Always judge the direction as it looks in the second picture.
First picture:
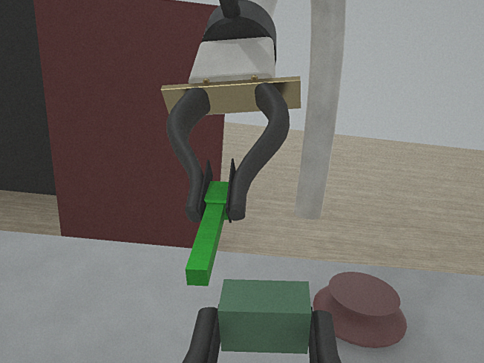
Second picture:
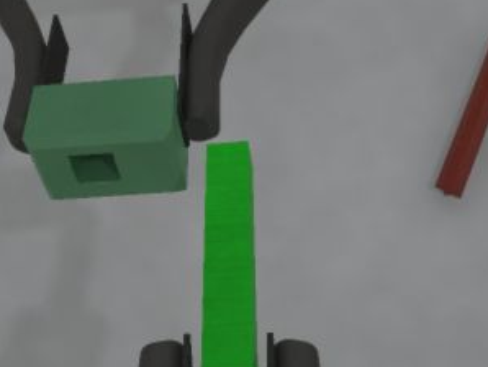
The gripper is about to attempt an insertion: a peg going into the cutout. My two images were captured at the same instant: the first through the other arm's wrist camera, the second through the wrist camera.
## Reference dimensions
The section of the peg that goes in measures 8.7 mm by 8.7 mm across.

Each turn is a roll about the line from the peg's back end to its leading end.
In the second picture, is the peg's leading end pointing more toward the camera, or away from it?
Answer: away
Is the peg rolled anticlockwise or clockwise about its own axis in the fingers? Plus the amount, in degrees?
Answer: anticlockwise, 6°
